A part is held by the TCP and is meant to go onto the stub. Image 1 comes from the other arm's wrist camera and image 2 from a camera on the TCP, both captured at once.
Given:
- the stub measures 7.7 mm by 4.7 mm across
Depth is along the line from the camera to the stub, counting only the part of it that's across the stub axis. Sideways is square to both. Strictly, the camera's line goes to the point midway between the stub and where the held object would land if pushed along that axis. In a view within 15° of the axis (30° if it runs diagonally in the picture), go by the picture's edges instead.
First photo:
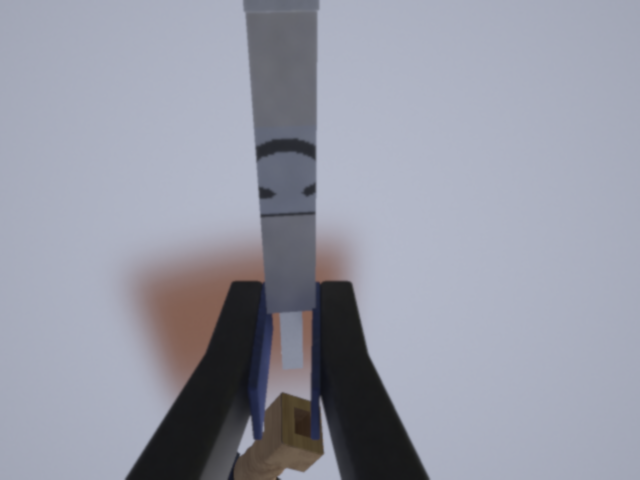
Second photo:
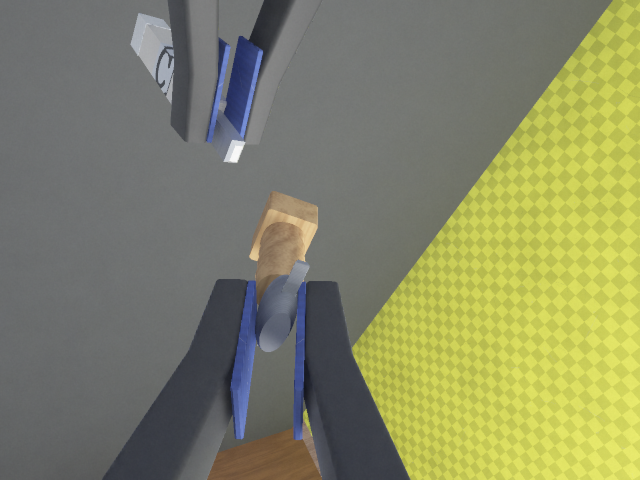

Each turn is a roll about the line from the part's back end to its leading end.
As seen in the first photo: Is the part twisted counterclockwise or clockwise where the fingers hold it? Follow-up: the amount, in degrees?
20 degrees counterclockwise

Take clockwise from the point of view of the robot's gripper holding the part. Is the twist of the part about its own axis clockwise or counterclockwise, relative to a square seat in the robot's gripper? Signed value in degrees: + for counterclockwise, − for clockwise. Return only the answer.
-20

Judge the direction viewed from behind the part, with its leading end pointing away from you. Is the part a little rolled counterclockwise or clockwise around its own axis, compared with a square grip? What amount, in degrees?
20 degrees clockwise
